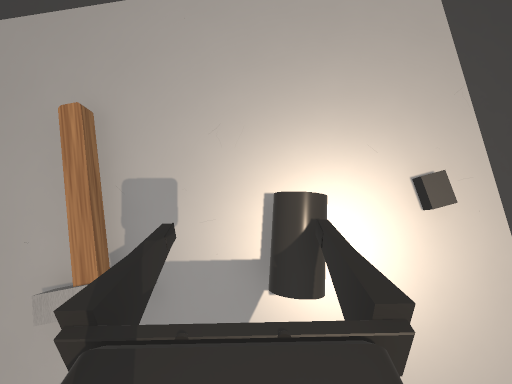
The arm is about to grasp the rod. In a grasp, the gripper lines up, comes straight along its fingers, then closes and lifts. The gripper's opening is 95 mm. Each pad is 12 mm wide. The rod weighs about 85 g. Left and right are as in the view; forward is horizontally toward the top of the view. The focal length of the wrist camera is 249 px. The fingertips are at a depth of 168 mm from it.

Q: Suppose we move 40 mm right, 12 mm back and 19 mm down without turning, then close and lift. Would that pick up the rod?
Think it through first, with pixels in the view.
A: Open fingertips: (236, 245) and (364, 242)
Their height above the table: 26 mm
Way in: clear.
The fingers overlap it by 21 mm from their tips.
Width at the pads: 40 mm
Once gripped, the pads press on it about 10° from head-on.
Weight: about 85 g
Center of mass: (298, 242)
The pads can hold that.
Answer: Yes.
